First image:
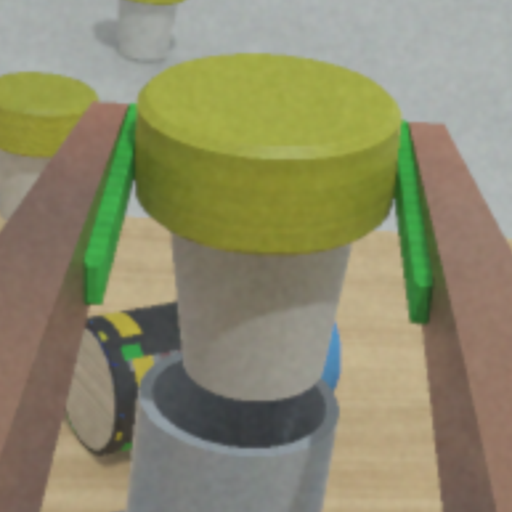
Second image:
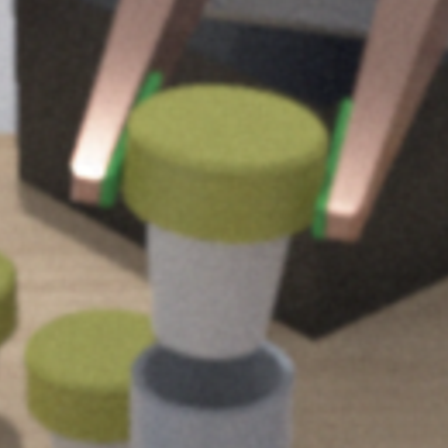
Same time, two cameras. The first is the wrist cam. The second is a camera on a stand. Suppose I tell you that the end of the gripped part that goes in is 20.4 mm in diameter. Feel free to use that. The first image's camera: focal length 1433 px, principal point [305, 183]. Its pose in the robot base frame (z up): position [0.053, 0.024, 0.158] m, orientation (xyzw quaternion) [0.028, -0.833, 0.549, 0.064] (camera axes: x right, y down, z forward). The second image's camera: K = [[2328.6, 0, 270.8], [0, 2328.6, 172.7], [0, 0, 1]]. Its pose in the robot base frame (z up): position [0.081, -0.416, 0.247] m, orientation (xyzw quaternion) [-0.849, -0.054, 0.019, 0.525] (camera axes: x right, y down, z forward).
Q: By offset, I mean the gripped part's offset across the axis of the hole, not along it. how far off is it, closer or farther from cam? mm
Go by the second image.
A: farther, 1.7 mm
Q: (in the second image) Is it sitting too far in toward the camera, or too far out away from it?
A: Too far out away from it
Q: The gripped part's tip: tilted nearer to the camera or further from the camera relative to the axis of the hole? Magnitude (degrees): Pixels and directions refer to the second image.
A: nearer, 1 degree
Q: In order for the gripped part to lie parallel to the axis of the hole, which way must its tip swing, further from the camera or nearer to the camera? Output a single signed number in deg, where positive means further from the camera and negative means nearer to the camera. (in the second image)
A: 1
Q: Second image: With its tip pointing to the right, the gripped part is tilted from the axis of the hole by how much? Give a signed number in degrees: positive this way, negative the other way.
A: -4
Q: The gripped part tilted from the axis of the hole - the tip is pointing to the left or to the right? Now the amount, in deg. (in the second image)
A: left, 4 degrees
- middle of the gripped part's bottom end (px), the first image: [253, 361]
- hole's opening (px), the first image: [239, 398]
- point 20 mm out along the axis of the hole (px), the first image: [260, 248]
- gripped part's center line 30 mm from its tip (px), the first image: [268, 125]
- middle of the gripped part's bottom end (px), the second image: [208, 330]
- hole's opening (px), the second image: [212, 372]
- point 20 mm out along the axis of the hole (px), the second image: [214, 253]
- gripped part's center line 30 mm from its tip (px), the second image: [226, 145]
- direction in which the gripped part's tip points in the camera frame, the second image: [-0.10, 0.90, 0.42]
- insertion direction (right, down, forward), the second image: [-0.03, 0.89, 0.45]
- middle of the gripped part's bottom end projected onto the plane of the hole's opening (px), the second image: [207, 366]
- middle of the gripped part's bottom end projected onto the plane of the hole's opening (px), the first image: [247, 406]
